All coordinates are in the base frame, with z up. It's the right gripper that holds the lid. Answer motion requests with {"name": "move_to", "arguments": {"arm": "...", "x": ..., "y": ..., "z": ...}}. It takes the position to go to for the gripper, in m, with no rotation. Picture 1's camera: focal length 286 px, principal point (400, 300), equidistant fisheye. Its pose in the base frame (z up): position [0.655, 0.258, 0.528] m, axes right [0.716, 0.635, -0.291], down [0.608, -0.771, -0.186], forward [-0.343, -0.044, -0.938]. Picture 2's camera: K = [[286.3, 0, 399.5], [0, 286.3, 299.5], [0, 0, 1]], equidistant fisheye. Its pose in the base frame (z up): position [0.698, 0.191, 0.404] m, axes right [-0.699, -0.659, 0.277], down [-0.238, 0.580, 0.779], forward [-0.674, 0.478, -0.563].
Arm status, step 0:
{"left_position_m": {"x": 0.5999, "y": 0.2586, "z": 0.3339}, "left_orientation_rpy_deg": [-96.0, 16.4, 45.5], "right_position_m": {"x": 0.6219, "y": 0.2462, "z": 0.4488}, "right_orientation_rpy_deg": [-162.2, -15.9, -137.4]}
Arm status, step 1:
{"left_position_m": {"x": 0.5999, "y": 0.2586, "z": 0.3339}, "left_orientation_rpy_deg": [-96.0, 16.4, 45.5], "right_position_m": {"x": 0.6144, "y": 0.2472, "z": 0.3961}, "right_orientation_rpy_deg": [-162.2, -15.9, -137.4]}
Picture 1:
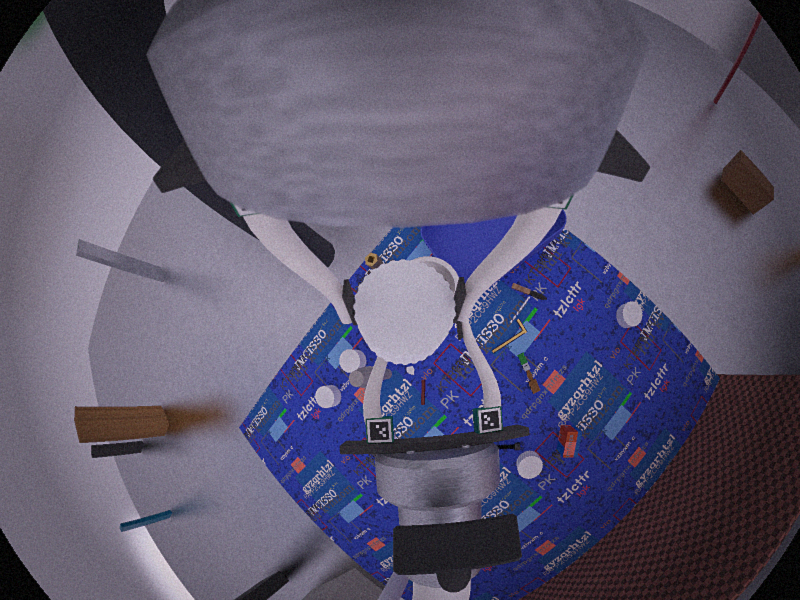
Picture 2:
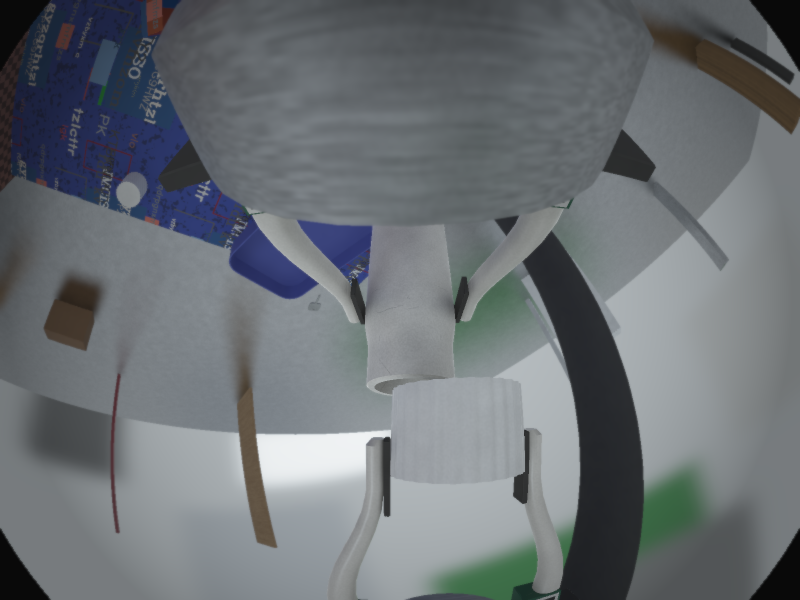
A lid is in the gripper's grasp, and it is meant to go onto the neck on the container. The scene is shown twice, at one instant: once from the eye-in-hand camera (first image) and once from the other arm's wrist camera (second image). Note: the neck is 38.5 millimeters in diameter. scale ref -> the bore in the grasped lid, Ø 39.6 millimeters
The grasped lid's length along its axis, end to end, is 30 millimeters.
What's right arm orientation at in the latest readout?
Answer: [-162.2, -15.9, -137.4]
